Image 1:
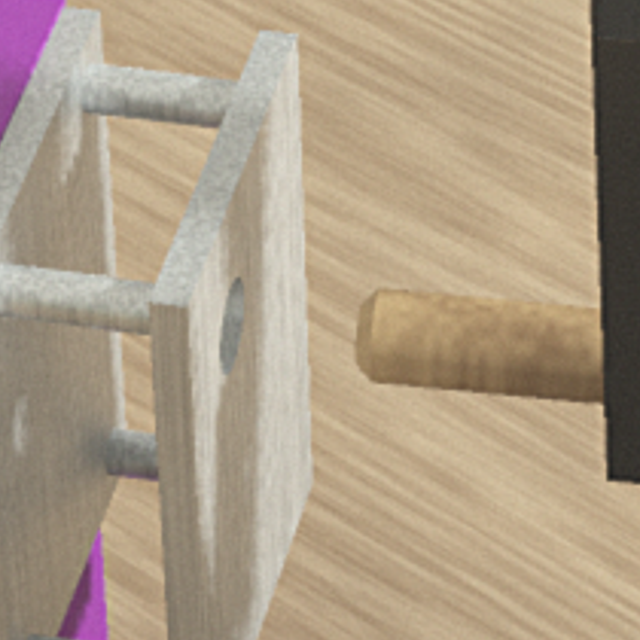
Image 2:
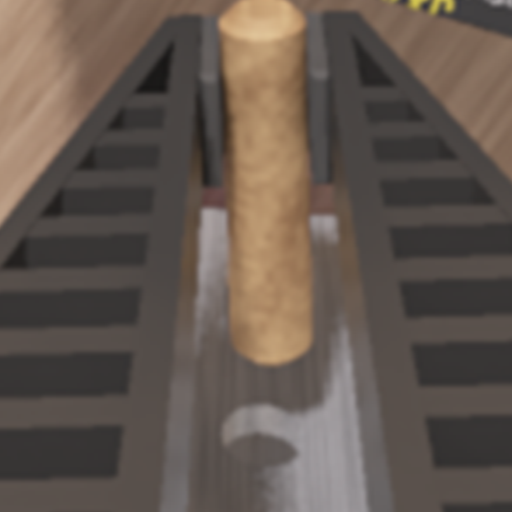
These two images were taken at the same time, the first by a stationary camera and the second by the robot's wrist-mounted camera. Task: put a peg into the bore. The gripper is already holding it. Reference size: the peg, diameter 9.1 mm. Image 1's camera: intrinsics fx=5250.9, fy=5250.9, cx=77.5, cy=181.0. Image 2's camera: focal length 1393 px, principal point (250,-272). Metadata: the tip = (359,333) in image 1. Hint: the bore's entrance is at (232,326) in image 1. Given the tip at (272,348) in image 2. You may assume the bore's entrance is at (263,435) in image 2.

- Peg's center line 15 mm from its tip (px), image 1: (516,348)
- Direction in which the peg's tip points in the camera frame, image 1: [-0.99, -0.09, 0.15]
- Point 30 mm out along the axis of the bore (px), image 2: (283,202)
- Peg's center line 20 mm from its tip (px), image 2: (267,184)
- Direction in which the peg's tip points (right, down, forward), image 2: [0.03, 0.98, 0.21]
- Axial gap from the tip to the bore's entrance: 0.0125 m
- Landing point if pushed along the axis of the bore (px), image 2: (264,443)
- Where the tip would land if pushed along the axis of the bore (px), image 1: (231,316)

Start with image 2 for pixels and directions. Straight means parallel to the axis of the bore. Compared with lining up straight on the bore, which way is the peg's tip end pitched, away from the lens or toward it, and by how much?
Toward the lens, 2°

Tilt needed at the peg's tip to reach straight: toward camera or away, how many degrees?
Away, 2°

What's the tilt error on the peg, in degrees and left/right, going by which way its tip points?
6° right

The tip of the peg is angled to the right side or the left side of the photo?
It is angled to the right side.

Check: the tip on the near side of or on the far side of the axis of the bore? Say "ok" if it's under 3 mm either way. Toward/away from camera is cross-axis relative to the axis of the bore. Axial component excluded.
ok

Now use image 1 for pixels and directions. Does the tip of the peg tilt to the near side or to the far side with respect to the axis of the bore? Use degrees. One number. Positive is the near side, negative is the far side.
5

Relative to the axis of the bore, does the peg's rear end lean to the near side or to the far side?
Far side
